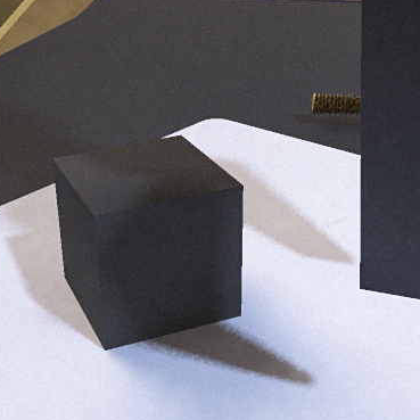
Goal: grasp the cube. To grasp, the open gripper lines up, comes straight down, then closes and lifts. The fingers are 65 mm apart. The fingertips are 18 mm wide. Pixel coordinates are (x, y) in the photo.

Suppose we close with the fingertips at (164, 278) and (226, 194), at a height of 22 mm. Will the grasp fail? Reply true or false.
true
